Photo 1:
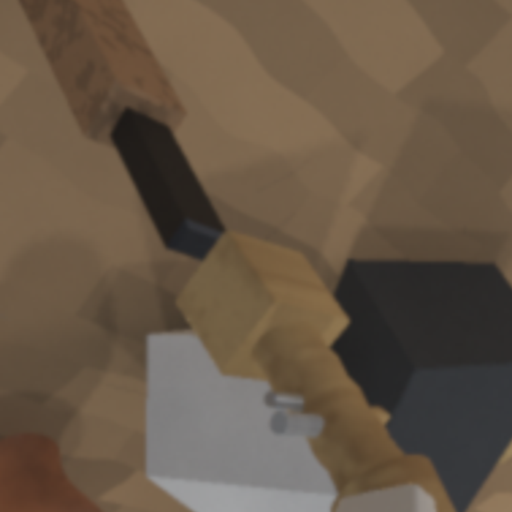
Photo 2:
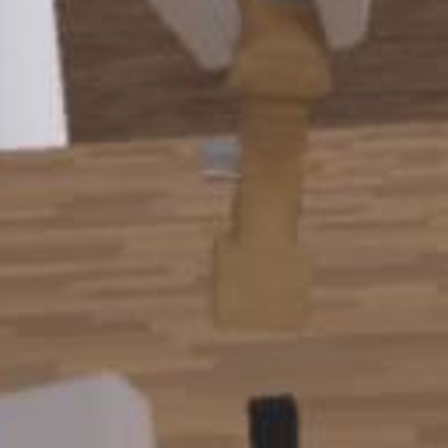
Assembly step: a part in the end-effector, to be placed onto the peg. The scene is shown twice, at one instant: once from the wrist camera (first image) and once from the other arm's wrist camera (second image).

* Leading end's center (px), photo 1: (240, 276)
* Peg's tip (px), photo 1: (199, 245)
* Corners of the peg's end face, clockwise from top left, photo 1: (188, 228), (223, 241), (209, 261), (174, 249)
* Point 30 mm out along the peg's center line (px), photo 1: (287, 412)
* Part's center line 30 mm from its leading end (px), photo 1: (365, 464)
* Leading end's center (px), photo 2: (255, 319)
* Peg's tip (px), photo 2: (271, 399)
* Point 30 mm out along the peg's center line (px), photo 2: (260, 200)
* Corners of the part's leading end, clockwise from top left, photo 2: (206, 305), (295, 310), (306, 333), (212, 328)
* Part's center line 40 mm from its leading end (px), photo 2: (282, 42)
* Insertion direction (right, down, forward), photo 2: [0.08, 0.92, 0.38]
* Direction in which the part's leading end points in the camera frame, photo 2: [-0.07, 0.92, 0.37]
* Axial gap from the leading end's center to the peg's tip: 11.4 mm
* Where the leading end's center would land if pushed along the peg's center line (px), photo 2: (259, 391)
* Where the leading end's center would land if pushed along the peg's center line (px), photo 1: (207, 217)
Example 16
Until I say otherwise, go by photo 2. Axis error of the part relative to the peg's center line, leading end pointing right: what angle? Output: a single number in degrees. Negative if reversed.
-9
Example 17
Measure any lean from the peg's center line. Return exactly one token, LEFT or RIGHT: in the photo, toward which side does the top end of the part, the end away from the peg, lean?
RIGHT
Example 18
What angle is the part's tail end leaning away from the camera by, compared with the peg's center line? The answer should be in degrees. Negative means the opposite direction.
1
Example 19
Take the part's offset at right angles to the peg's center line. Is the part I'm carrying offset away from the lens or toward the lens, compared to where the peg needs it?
It's offset away from the lens.
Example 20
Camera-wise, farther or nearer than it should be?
Farther
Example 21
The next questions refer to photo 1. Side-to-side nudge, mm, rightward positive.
-2.7 mm
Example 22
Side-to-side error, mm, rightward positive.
2.7 mm
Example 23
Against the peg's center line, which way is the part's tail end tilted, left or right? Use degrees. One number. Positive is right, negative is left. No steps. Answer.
5
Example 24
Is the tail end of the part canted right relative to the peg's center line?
Yes
